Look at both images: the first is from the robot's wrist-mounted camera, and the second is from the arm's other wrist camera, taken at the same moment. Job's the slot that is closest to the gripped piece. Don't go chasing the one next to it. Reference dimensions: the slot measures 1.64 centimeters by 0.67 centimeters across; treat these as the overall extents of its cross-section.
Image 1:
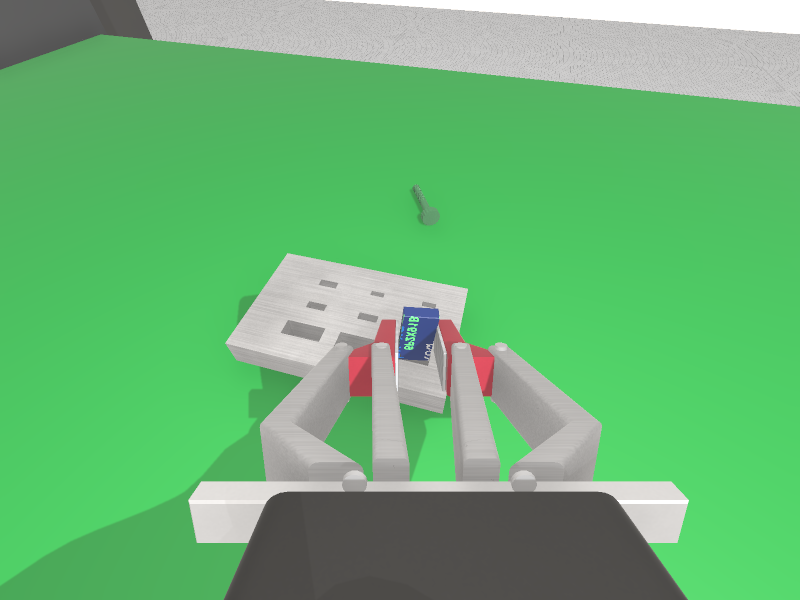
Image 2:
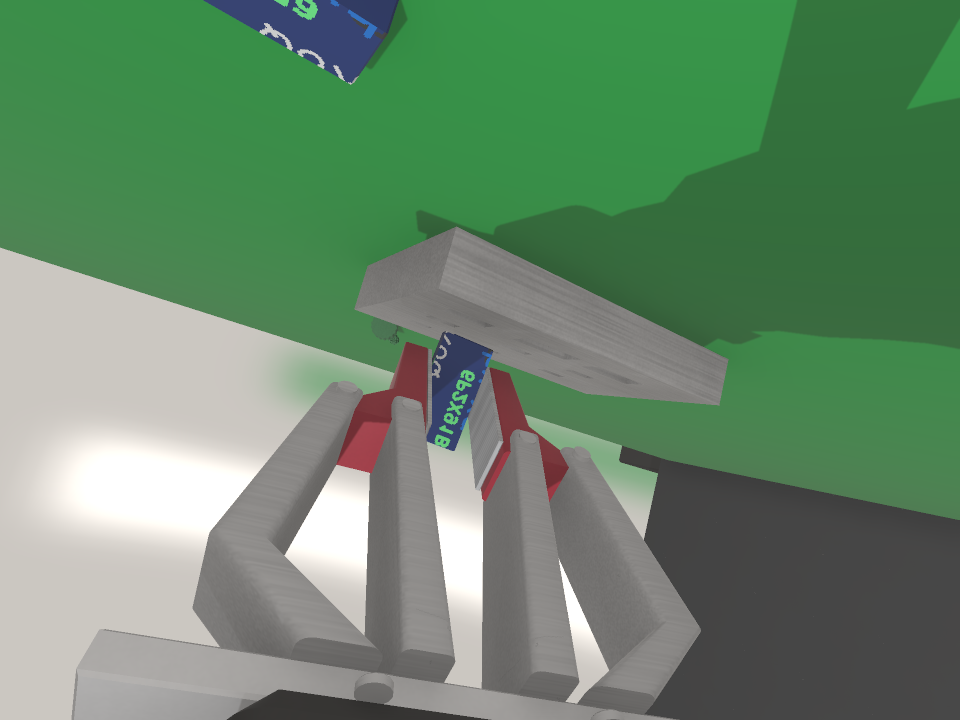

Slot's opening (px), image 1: (414, 356)
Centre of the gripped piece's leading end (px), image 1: (412, 355)
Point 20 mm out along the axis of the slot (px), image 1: (415, 335)
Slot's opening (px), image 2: (468, 318)
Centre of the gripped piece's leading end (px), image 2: (468, 340)
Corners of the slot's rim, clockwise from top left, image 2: (441, 310), (451, 308), (495, 326), (484, 327)
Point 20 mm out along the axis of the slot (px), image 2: (451, 379)
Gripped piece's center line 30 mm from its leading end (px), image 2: (431, 432)
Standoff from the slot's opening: 7.5 mm
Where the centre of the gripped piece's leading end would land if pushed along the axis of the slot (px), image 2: (474, 317)
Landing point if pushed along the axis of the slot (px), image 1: (412, 362)

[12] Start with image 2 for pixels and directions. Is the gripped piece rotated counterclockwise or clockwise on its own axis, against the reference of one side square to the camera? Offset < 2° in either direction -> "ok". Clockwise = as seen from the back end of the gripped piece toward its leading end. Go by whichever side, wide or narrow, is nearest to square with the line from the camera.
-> Clockwise

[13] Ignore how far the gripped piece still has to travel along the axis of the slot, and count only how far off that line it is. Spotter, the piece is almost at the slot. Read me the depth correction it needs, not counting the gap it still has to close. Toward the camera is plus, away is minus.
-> -3.3 mm

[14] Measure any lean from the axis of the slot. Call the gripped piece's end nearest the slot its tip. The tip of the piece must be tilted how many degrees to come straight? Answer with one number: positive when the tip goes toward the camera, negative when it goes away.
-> -3°

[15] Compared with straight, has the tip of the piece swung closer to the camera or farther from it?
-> closer

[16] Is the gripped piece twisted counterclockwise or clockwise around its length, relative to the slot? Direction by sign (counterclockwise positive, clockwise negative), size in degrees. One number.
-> 15

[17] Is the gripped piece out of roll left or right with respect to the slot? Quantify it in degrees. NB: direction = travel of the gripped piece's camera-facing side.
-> Left, 15°

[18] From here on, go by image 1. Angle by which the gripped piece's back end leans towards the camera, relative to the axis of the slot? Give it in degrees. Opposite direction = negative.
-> -4
